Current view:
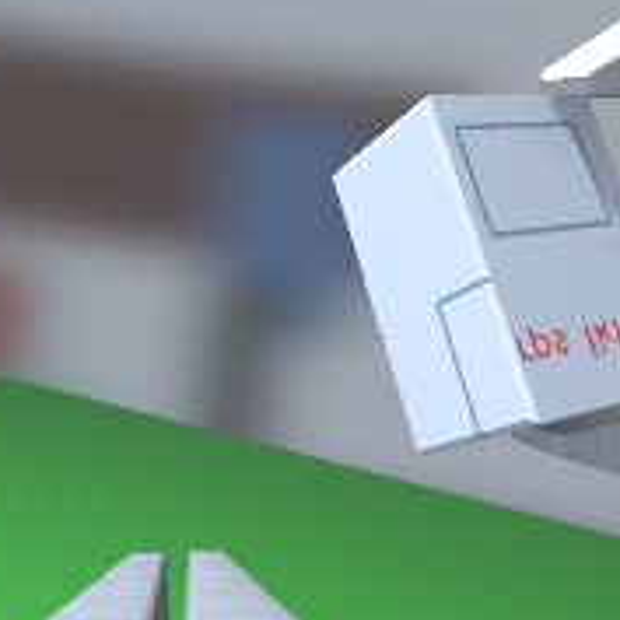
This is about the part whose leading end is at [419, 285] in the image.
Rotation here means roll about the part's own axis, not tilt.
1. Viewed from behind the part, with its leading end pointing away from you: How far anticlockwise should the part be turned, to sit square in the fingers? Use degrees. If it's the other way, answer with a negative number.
29
